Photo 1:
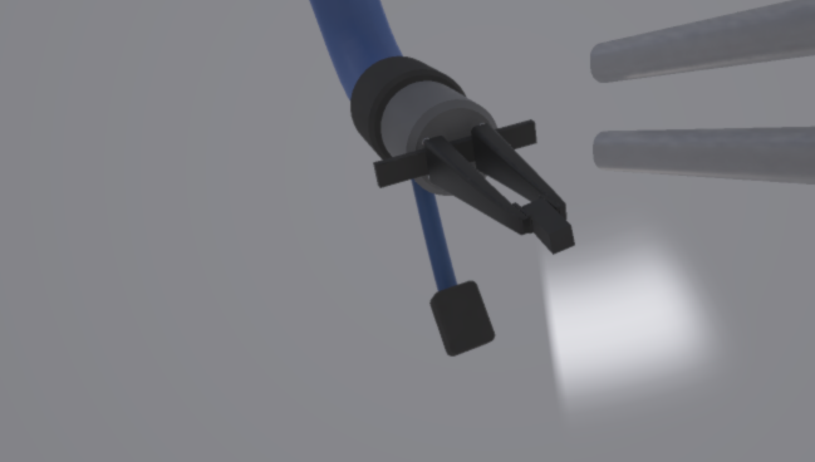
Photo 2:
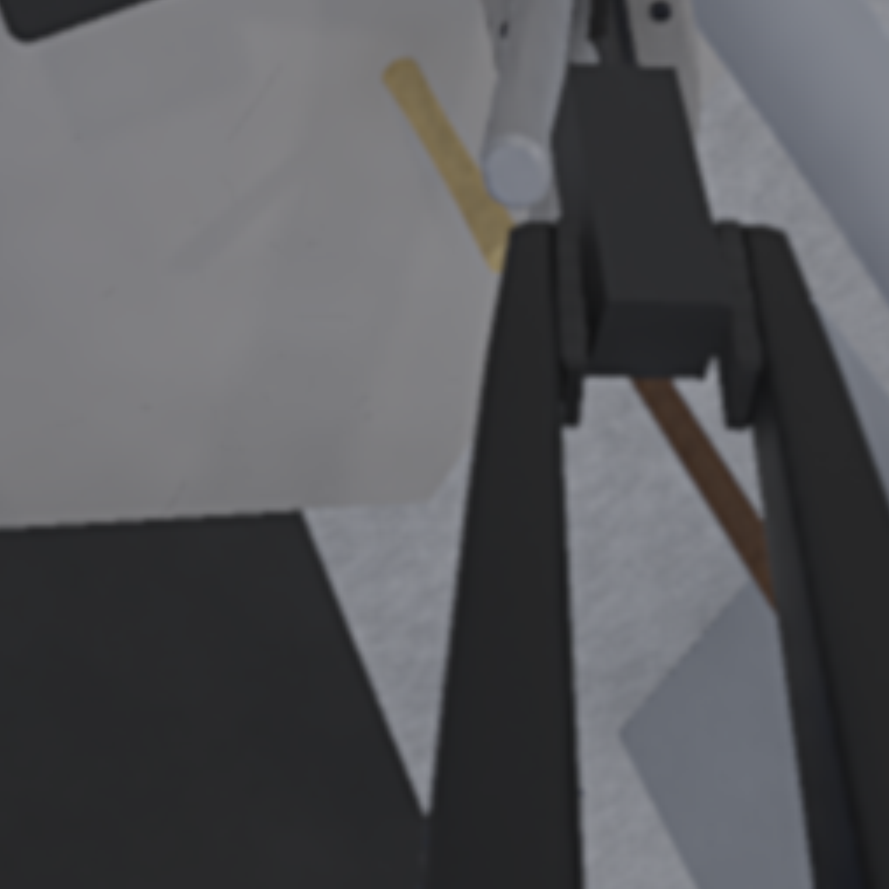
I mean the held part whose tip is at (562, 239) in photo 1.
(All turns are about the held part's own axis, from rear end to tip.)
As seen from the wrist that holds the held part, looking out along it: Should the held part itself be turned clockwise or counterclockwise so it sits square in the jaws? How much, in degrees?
Counterclockwise, 7.1°
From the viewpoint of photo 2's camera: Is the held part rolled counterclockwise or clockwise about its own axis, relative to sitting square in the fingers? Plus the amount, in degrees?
Clockwise, 7.1°
